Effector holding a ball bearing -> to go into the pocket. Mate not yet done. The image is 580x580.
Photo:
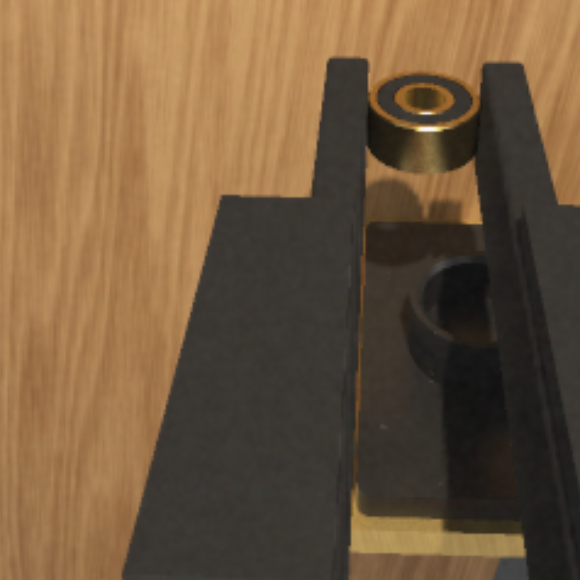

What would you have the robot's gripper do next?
Shift the ball bearing 12.4 mm to the right and 7.1 mm toward the viewer. Then push it straight in.
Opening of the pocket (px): (478, 296)
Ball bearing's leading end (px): (422, 142)
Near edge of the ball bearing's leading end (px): (417, 174)
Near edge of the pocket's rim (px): (477, 337)
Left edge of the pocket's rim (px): (422, 290)
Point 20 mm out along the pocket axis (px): (486, 209)
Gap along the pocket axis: 28.5 mm
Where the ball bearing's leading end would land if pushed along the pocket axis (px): (415, 264)
